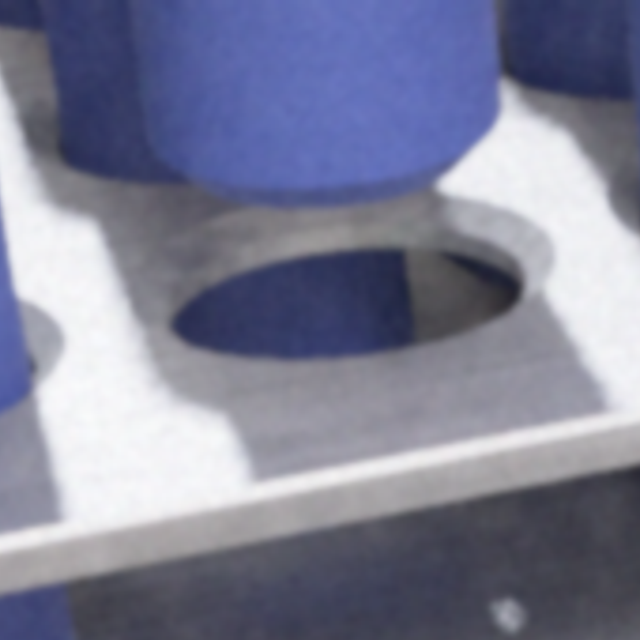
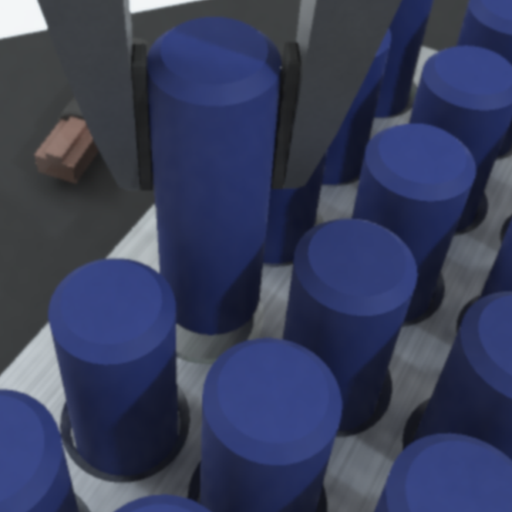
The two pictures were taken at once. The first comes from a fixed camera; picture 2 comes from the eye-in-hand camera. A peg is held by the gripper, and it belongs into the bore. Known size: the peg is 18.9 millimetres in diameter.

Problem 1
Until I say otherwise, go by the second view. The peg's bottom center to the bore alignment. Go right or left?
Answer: Left
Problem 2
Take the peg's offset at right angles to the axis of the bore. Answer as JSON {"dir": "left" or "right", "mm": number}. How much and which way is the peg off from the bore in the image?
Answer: {"dir": "right", "mm": 1.0}
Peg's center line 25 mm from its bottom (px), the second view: [211, 213]
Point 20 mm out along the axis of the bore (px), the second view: [206, 248]
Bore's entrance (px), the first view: [343, 271]
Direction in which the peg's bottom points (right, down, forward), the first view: [0.02, 0.86, 0.51]
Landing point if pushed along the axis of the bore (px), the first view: [342, 262]
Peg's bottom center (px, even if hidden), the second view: [210, 298]
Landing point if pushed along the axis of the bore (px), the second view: [209, 316]
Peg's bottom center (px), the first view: [329, 156]
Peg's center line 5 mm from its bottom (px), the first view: [319, 68]
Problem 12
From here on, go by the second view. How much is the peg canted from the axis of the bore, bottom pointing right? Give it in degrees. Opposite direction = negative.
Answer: 0
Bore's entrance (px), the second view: [205, 312]
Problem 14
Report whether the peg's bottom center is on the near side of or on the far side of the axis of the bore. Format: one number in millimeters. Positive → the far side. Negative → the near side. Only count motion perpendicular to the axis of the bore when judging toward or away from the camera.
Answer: -0.9
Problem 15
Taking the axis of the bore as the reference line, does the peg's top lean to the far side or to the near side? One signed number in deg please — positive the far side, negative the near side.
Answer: -1
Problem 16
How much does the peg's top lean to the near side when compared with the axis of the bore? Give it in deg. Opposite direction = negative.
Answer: +1
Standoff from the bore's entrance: 6.1 mm
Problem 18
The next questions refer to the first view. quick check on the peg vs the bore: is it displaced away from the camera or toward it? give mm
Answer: away from the camera, 1.4 mm
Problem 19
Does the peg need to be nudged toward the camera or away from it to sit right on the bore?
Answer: Toward it
